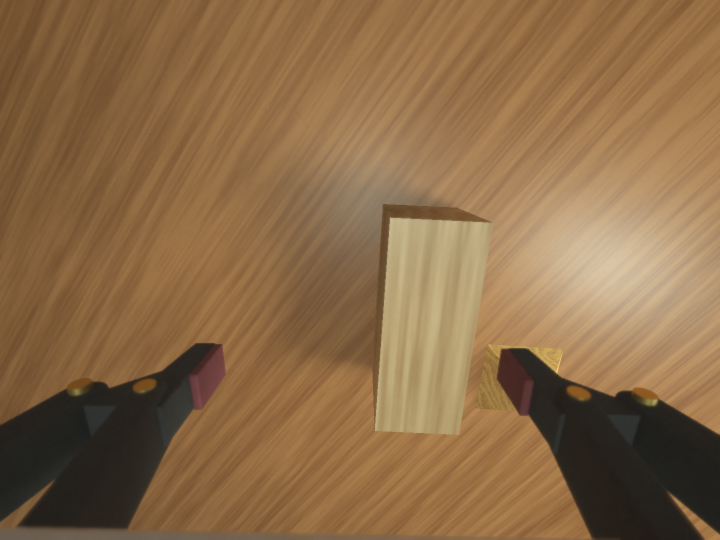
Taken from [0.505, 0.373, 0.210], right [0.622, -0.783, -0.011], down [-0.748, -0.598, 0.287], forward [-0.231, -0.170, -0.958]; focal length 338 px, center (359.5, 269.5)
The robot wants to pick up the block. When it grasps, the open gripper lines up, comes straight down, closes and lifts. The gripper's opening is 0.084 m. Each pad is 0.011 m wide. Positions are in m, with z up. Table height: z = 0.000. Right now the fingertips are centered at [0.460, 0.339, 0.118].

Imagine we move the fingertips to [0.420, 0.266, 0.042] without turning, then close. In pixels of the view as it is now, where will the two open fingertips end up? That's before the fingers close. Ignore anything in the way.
[345, 403] and [488, 406]

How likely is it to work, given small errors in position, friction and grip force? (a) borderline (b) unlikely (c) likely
c

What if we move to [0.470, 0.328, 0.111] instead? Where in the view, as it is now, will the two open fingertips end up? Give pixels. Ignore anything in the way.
[277, 344] and [533, 348]

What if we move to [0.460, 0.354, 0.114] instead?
[187, 324] and [457, 329]

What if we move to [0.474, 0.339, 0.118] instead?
[249, 326] and [531, 331]

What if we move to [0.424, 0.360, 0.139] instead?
[52, 451] and [371, 457]
